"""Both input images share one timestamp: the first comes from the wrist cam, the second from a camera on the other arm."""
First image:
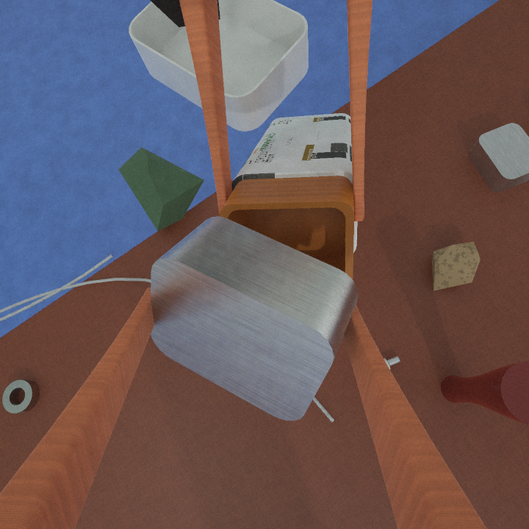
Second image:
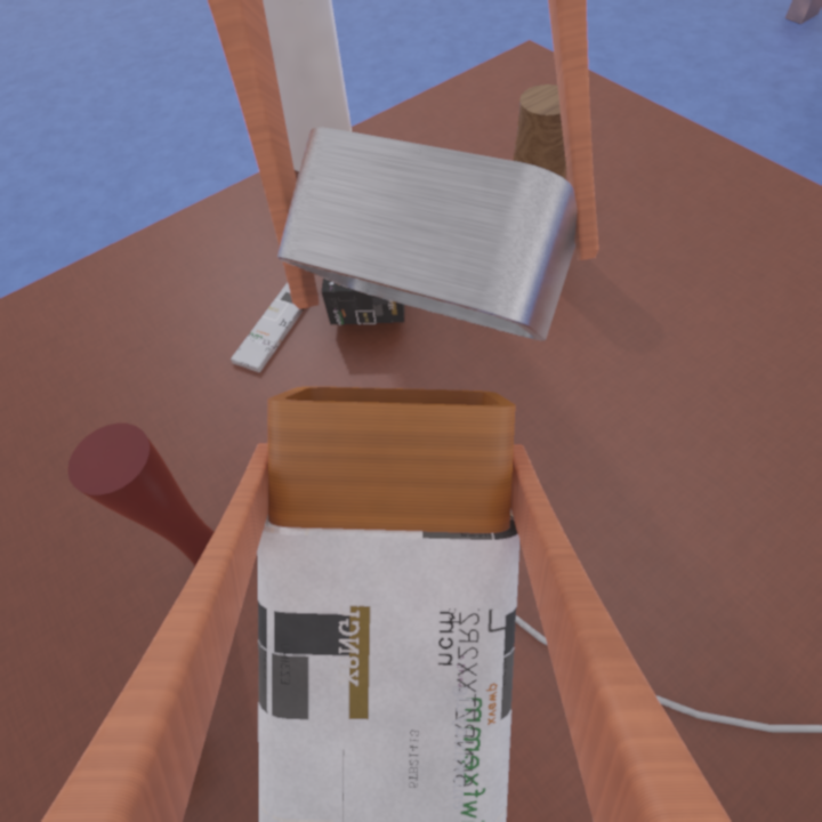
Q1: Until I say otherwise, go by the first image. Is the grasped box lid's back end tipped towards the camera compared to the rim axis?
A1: no
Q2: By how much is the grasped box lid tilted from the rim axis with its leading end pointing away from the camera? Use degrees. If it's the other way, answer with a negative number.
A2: -4
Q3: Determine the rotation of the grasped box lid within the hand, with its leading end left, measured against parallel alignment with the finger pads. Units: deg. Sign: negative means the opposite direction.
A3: -25
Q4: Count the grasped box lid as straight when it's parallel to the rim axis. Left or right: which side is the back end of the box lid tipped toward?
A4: Left
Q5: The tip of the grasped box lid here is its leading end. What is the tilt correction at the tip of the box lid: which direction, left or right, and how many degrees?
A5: Left, 14°
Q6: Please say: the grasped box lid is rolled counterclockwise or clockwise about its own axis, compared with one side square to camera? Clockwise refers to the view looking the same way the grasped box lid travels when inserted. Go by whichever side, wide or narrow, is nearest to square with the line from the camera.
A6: counterclockwise
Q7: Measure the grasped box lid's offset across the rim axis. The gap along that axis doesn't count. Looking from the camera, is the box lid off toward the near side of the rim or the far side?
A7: Far side
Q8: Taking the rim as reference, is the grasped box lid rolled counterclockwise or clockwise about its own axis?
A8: clockwise
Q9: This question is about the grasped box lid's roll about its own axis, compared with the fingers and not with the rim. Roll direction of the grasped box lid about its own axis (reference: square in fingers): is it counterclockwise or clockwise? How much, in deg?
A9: 9 degrees clockwise
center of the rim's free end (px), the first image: (287,248)
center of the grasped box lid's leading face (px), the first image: (266,292)
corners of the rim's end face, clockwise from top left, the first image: (216,204), (354,200), (352,289), (232,287)
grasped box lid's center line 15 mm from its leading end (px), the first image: (245,323)
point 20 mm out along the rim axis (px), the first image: (278,282)
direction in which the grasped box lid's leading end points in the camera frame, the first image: [0.42, -0.53, 0.74]
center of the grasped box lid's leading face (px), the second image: (418,302)
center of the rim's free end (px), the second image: (394,395)
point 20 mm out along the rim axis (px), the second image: (396,295)
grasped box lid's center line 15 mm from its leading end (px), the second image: (438,231)
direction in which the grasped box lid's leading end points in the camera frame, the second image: [-0.28, 0.95, 0.12]
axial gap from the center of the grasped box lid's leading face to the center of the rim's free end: 19 mm
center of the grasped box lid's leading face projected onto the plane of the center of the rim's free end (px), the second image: (416,393)
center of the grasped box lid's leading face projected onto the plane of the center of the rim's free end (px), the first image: (275,260)
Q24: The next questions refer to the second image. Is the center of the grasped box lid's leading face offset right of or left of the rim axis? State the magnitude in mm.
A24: 5 mm right
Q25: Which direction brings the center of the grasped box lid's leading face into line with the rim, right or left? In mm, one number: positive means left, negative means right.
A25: 5
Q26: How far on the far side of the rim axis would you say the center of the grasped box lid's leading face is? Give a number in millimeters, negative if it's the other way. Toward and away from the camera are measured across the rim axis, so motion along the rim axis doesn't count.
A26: 5
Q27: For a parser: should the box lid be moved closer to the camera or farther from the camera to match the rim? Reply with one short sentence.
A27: It should be moved closer to the camera.
